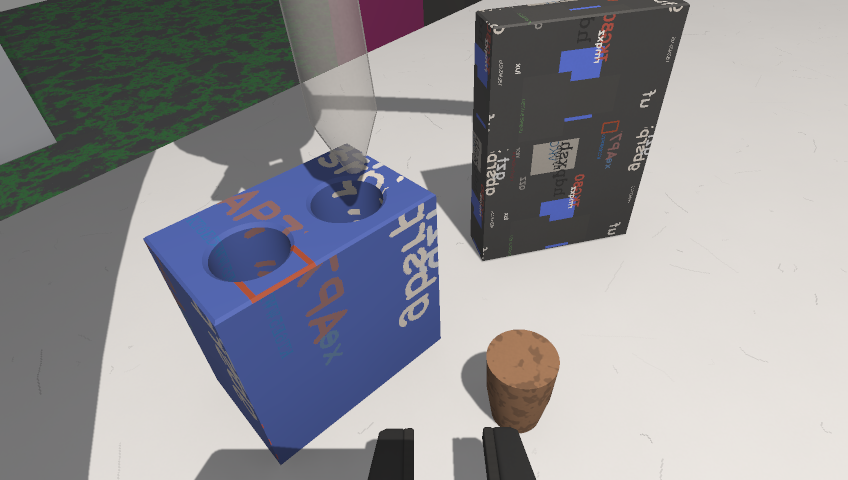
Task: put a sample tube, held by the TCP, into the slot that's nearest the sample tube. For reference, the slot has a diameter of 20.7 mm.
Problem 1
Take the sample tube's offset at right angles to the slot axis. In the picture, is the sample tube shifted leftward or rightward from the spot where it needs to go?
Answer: It's shifted rightward.
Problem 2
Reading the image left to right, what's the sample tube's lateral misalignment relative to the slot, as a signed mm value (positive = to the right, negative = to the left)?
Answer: +3.6 mm
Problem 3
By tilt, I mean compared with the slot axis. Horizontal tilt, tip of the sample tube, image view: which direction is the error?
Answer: Right
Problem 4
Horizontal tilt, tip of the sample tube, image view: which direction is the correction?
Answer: Left
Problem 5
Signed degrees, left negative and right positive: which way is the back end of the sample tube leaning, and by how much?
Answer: -3°
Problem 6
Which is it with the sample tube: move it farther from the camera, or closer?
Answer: Move it closer to the camera, 2.5 mm.
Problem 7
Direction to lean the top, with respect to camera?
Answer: Toward the camera.
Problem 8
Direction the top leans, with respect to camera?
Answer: Away from the camera.
